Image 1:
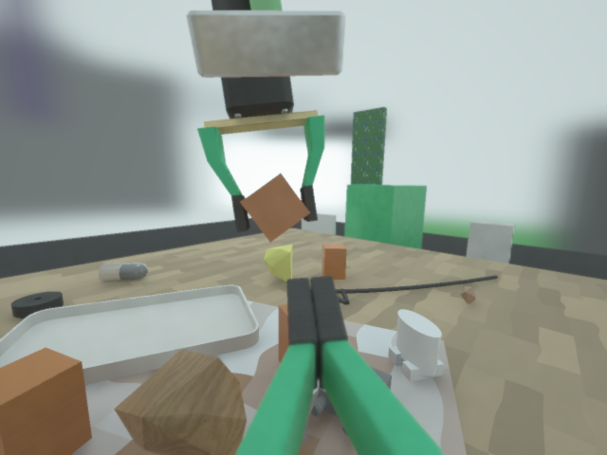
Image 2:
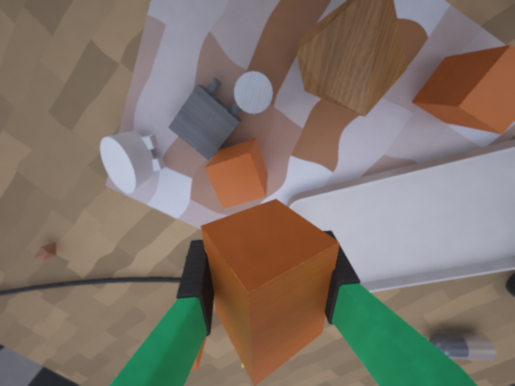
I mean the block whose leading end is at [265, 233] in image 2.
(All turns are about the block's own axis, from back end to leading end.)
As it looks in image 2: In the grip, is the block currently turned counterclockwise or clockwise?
counterclockwise
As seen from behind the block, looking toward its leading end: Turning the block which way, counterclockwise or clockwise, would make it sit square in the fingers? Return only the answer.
counterclockwise
